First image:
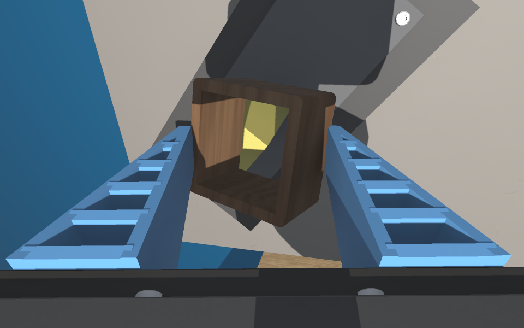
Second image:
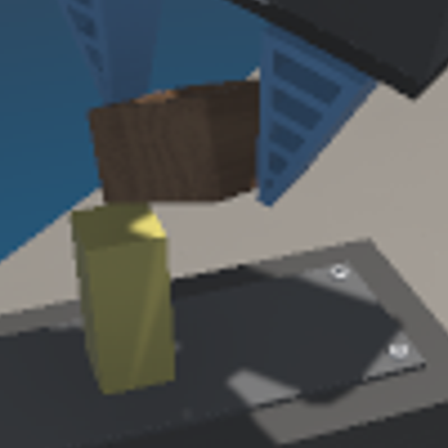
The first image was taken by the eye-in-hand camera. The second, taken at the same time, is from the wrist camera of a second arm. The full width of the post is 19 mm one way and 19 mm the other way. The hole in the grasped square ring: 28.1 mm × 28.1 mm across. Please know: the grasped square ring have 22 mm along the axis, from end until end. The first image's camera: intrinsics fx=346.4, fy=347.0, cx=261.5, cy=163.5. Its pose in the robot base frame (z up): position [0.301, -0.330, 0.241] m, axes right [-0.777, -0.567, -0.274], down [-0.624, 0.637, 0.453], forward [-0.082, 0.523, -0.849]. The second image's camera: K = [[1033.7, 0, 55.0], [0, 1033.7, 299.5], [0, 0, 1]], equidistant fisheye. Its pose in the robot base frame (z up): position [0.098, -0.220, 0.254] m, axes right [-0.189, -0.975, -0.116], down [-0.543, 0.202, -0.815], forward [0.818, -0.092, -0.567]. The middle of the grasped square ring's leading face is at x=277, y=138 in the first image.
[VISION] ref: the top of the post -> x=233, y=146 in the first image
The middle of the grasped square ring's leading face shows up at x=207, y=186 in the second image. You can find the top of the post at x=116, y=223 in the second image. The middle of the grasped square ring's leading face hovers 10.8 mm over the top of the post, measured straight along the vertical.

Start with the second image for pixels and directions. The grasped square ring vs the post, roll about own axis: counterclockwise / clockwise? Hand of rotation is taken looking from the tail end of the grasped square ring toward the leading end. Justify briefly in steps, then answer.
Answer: Across its leading end, its midline runs from x=151, y=187 to x=269, y=184
Matched to the post, that would run from x=188, y=178 to x=230, y=195
So it's rolled about 35° counterclockwise
=> Counterclockwise
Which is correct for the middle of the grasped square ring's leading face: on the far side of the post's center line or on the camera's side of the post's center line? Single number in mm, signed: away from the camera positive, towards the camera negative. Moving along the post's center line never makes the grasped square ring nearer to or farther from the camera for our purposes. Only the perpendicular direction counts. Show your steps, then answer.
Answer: The second image: leading end at x=207, y=186, post at x=116, y=223
The first image: leading end at x=277, y=138, post at x=233, y=146
Let g be the gap along the axis, d the offset away from the second image's camera, and s the offset to the right in the second image
s ≈ 21.5 mm
In the second image it looks 6.3 mm out along the axis: 0.86 g + 0.51 d - 0.03 s = 6.3
In the first image it looks 9.2 mm across the axis (right is positive): -0.98 d + 0.22 s = 9.2
Solving: g = 10.8 mm, d = -4.6 mm
=> -4.6
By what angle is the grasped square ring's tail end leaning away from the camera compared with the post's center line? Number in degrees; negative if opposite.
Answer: 20
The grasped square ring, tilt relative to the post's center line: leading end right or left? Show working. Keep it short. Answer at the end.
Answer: Leading end at x=207, y=186
20 mm back along its center line: x=192, y=98
If it were straight, that would be at x=203, y=105
The difference has a component of 9.0 px left
At about 4.56 px/mm, that's 9.0 / 4.56 = 2.0 mm
Its tail end leans asin(2.0 / 20) = 6° that way, so its leading end points right
=> Right
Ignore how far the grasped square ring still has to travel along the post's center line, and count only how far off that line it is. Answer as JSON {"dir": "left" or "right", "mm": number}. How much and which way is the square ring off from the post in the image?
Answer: {"dir": "right", "mm": 21.5}
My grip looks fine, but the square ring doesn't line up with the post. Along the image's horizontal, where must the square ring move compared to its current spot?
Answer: To the left of it.
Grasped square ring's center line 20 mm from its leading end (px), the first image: x=240, y=149
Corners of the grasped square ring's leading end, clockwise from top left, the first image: x=239, y=76, x=337, y=93, x=318, y=204, x=231, y=174
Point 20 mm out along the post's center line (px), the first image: x=212, y=172
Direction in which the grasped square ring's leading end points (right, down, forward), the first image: [0.54, -0.20, 0.81]
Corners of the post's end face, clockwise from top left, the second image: x=68, y=212, x=144, y=197, x=166, y=235, x=85, y=251
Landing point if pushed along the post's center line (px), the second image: x=209, y=227
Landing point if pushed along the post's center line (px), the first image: x=284, y=126
